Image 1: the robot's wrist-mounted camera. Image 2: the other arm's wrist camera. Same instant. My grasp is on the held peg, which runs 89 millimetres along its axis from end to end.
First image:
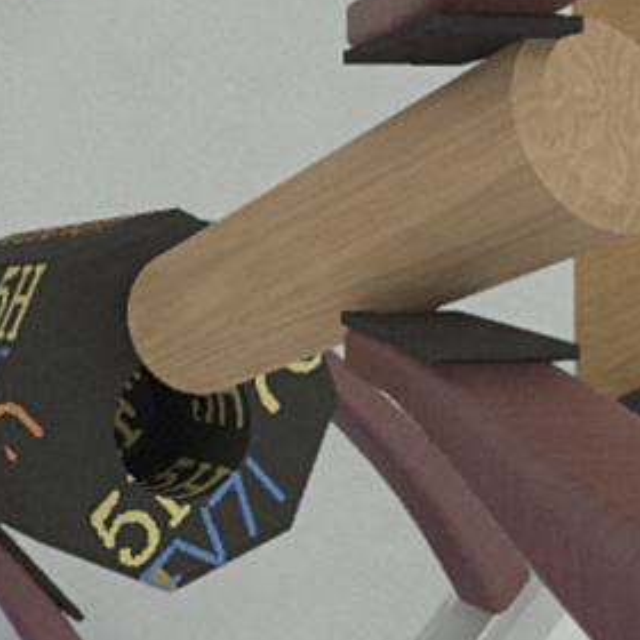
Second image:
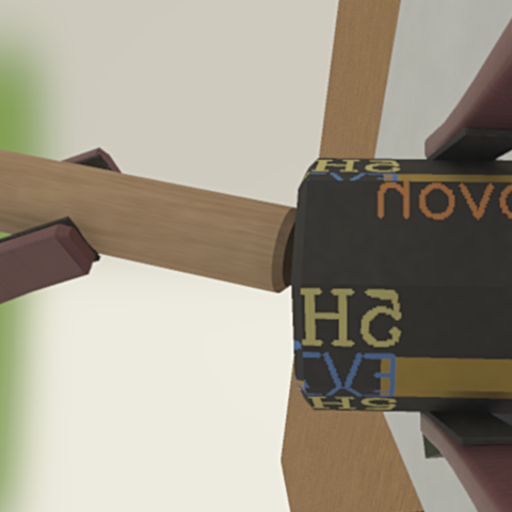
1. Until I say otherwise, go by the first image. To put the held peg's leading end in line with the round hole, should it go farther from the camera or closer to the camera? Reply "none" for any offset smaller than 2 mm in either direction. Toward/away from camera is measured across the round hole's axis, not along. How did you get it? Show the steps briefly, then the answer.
The first image: tip at [188, 323], round hole at [184, 424]
The second image: tip at [294, 252], round hole at [304, 292]
Let g be the gap along the axis, d the offset away from the first image's camera, and s the offset downward in the first image
s ≈ -15.1 mm
In the first image it looks -2.0 mm out along the axis: 0.43 g + 0.9 d + 0.08 s = -2.0
In the second image it looks 2.7 mm out along the axis: 0.99 g + 0.09 d + 0.07 s = 2.7
Solving: g = 4.1 mm, d = -2.8 mm
So: Farther
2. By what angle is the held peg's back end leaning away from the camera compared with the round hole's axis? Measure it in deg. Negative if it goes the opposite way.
1
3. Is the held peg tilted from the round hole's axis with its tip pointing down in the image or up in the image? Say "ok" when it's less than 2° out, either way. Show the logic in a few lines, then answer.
Tip at [188, 323]
50 mm back along its center line: [379, 231]
If it were straight, that would be at [370, 328]
The difference has a component of 99.1 px up in the image
At about 8.49 px/mm, that's 99.1 / 8.49 = 11.7 mm
Its back end leans asin(11.7 / 50) = 14° that way, so its tip points down in the image
So: Down
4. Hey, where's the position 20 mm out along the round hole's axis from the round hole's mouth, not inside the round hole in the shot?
[244, 435]
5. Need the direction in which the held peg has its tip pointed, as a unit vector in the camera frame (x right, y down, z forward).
[-0.45, 0.28, 0.85]
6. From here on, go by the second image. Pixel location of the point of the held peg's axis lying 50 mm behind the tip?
[113, 214]
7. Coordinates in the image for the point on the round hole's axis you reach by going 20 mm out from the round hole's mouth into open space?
[218, 291]
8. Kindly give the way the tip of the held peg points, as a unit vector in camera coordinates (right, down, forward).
[0.96, 0.21, -0.17]
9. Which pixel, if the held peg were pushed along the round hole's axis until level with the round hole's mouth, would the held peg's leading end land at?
[310, 252]
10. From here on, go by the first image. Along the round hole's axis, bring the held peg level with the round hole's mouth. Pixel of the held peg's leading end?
[177, 323]
